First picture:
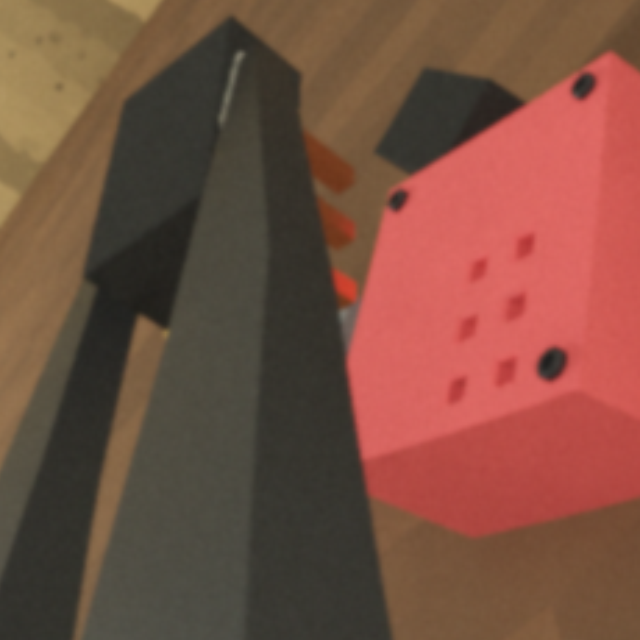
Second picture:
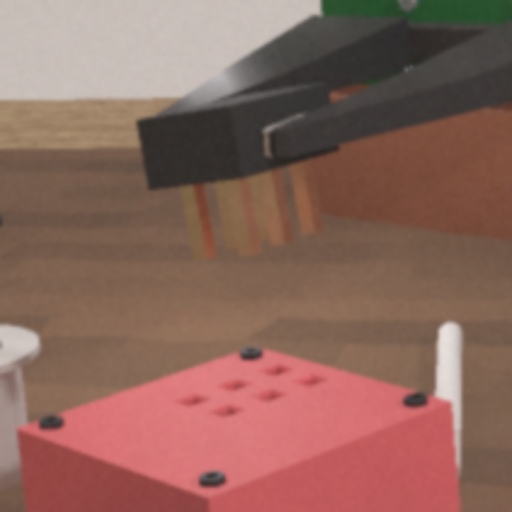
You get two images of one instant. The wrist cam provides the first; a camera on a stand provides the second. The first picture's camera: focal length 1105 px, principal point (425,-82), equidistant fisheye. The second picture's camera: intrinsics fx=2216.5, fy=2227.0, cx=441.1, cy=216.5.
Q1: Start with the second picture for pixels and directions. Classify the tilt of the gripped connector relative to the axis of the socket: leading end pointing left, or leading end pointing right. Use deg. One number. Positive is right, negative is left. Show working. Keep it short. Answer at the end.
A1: Leading end at (260,245)
30 mm back along its center line: (234,109)
If it were straight, that would be at (247,110)
The difference has a component of 12.7 px left
At about 4.67 px/mm, that's 12.7 / 4.67 = 2.7 mm
Its back end leans asin(2.7 / 30) = 5° that way, so its leading end points right
Answer: 5
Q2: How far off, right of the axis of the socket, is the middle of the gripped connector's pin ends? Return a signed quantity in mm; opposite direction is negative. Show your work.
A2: Leading end at (260,245), socket at (251,390)
Gap along the axis ≈ 32.1 mm
Pushed straight in, it lands at (273,386)
Its miss has a component of 21.7 px right
Scale that way ≈ 4.55 px/mm
Offset = 21.7 / 4.55 = 4.8 mm
Answer: 4.8
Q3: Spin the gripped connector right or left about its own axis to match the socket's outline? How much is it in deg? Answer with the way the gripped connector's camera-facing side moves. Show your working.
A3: Across its leading end, its midline runs from (231,249) to (289,242)
Matched to the socket, that would run from (238,247) to (282,244)
So it's rolled about 16° right
Answer: 16° left
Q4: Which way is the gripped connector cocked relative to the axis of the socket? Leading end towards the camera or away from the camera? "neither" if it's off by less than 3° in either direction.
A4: towards
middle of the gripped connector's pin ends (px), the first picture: (317,255)
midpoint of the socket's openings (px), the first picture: (488,315)
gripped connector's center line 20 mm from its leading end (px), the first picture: (220,185)
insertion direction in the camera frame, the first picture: [0.77, 0.57, 0.30]
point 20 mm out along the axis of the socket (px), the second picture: (243,303)
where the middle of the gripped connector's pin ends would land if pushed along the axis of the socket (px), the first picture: (476,342)
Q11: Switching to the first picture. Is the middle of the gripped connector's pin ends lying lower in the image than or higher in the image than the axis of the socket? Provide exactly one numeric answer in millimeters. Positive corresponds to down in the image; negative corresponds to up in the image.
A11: 4.8
